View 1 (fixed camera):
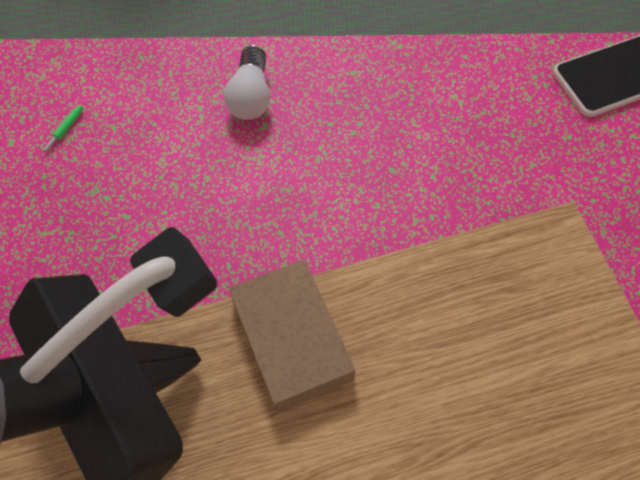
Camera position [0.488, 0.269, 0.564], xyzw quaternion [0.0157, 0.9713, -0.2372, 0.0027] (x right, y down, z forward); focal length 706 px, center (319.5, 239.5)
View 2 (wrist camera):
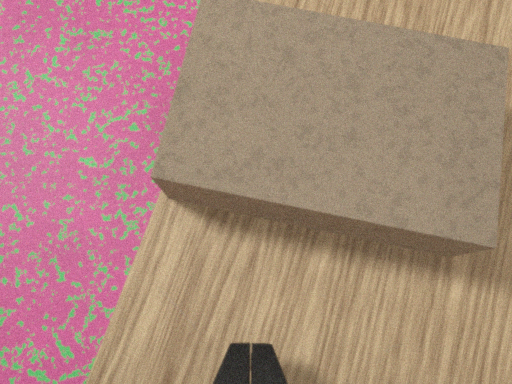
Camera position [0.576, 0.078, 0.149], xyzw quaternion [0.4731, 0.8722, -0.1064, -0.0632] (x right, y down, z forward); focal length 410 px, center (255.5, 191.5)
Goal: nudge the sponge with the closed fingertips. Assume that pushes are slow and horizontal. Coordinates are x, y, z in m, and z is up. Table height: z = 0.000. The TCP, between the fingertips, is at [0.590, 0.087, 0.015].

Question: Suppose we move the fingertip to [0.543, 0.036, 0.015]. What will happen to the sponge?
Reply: It slides, and turns clockwise by about 20° (seen from above).

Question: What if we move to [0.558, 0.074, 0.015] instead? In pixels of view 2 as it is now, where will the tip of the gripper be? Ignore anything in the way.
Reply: [269, 241]
